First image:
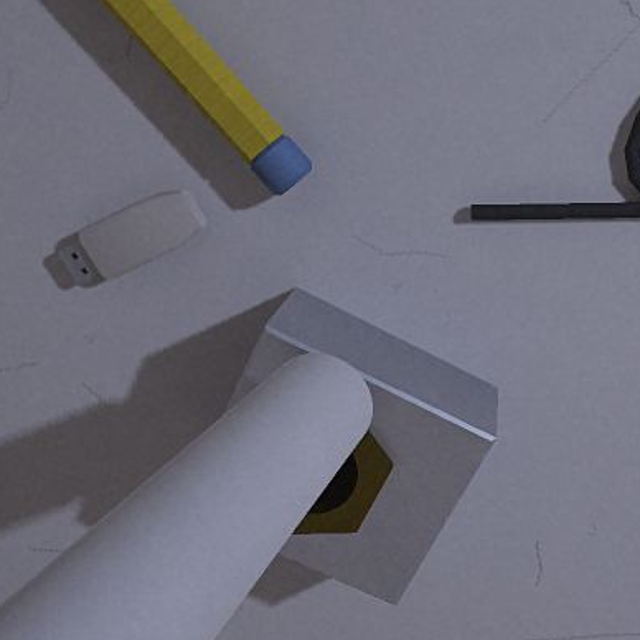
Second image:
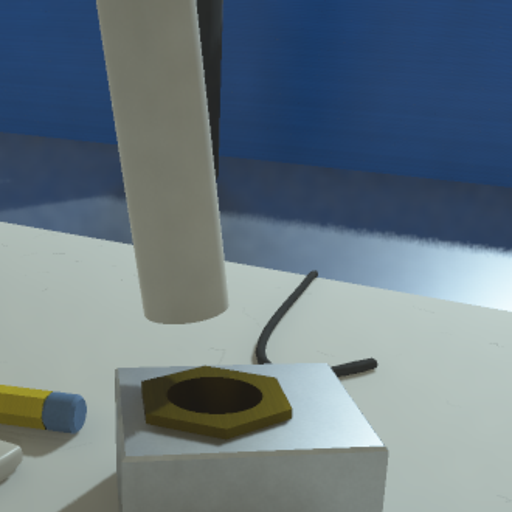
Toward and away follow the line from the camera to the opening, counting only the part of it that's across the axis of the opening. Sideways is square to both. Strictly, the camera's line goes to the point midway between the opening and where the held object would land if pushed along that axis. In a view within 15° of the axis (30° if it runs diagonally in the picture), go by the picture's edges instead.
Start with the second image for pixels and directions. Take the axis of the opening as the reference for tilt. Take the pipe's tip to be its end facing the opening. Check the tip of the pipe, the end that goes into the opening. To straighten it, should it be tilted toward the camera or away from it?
Toward the camera
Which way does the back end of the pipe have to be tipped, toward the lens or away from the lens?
Away from the lens
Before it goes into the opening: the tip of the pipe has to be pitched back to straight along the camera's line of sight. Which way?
Toward the lens
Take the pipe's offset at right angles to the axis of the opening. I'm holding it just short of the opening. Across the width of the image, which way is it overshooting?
To the left.
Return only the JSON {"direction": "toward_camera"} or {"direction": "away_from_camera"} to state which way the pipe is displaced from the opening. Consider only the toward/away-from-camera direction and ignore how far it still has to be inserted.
{"direction": "away_from_camera"}
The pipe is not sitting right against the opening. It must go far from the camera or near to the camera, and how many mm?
Near to the camera, by 20.7 mm.
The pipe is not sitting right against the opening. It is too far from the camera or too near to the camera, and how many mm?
Too far from the camera, by 20.7 mm.
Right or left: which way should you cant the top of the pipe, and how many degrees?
Right, 8 degrees
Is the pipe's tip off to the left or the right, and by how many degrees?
The right, 8°
